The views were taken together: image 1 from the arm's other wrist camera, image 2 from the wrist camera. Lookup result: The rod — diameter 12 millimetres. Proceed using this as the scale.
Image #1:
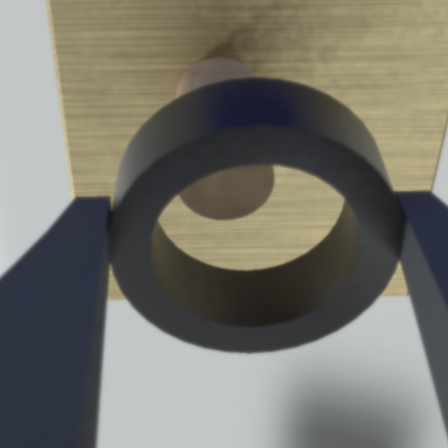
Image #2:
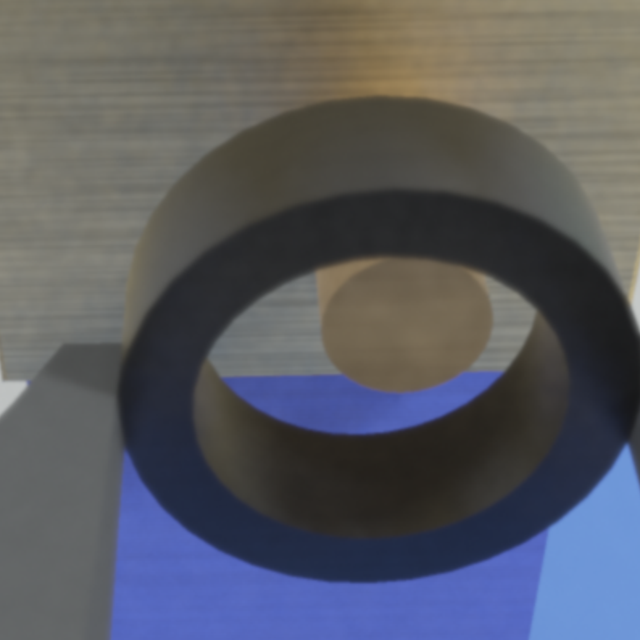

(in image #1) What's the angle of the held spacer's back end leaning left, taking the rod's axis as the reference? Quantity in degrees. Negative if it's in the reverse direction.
0

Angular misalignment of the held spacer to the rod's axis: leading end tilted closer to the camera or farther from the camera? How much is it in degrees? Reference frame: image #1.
Farther, 1°

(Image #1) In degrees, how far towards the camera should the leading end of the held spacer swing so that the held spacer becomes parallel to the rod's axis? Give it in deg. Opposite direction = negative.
+1

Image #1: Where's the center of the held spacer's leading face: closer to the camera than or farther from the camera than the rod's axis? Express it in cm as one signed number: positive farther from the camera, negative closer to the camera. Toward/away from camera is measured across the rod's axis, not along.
+0.2

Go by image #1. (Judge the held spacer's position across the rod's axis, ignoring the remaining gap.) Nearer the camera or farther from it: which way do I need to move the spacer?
Nearer the camera.

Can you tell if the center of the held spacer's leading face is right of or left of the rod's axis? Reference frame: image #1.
Right

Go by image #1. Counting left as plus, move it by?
3 mm
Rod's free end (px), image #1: [225, 181]
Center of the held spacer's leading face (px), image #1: [248, 197]
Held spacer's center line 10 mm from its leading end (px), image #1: [254, 249]
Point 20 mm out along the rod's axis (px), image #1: [234, 296]
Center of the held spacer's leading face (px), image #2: [366, 308]
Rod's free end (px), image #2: [406, 327]
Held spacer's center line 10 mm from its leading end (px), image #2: [379, 405]
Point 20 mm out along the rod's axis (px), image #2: [440, 535]
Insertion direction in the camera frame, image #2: [-0.01, -0.65, 0.76]
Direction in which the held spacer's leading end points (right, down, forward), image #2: [-0.02, -0.67, 0.75]
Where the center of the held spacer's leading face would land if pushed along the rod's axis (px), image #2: [366, 304]
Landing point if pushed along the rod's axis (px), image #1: [248, 195]
